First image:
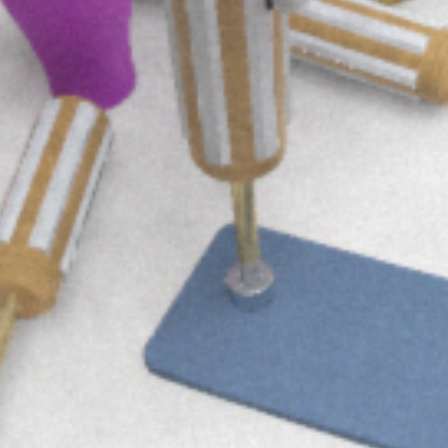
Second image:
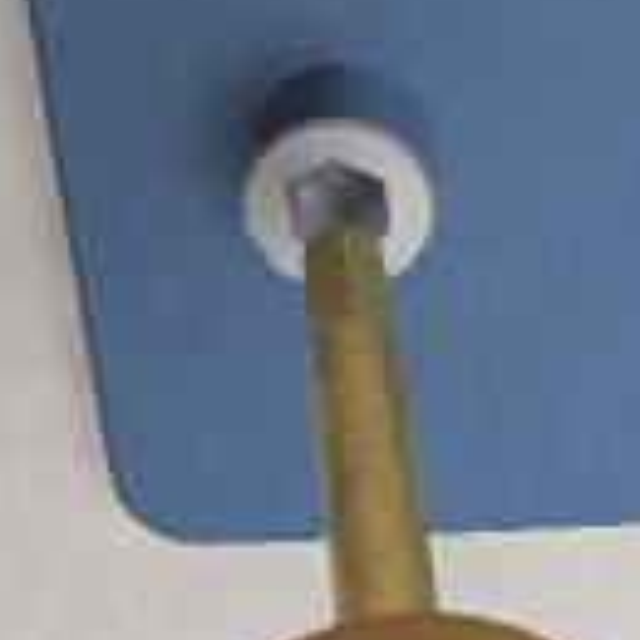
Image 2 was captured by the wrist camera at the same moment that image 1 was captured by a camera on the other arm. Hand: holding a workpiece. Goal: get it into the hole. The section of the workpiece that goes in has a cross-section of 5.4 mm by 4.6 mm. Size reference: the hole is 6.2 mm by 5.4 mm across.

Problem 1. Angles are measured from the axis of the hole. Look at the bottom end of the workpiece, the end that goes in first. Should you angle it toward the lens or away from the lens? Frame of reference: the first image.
toward
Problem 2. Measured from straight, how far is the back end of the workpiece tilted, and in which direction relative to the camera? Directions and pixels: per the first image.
8°, toward the camera
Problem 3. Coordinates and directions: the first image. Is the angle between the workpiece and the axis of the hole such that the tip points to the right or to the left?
Left
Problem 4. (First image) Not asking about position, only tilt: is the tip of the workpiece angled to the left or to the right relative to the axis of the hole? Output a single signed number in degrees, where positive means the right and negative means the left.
-3
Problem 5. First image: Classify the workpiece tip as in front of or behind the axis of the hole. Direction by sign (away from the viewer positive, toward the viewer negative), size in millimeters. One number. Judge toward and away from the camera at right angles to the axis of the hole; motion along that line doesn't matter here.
+0.2
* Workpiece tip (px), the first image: (249, 256)
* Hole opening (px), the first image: (249, 275)
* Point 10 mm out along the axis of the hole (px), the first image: (244, 248)
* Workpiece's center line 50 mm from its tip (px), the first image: (236, 126)
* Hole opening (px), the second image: (338, 209)
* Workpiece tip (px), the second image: (341, 256)
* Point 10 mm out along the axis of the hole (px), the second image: (329, 293)
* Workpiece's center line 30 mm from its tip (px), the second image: (383, 585)
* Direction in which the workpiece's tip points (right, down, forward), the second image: [-0.12, -0.69, 0.72]
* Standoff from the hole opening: 6.7 mm
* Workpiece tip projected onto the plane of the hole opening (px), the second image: (347, 201)
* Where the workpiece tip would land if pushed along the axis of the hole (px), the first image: (252, 274)
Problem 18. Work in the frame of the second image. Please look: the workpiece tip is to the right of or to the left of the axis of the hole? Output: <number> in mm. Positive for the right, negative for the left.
+0.4
